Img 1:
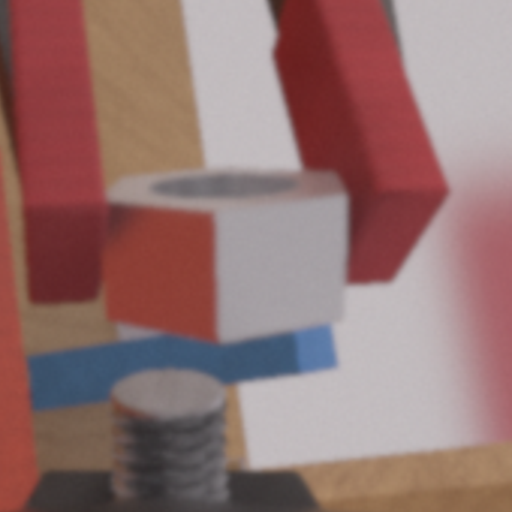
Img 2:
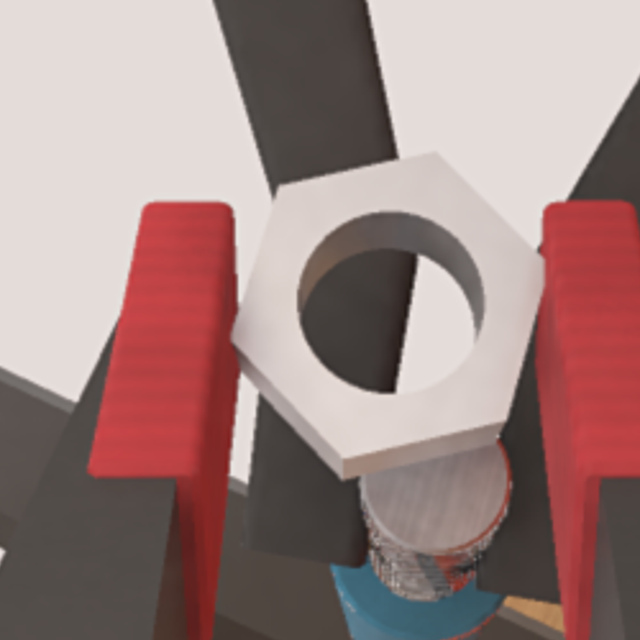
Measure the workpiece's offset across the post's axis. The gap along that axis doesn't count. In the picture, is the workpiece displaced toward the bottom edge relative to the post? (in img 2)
No
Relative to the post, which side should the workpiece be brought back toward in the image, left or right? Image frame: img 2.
Right
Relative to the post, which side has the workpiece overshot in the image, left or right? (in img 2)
Left
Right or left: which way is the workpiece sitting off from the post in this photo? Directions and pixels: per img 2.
left
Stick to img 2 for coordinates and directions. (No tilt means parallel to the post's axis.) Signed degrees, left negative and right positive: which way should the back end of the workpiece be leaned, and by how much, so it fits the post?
-2°
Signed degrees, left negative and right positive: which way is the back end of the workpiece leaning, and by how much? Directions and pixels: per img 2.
+2°
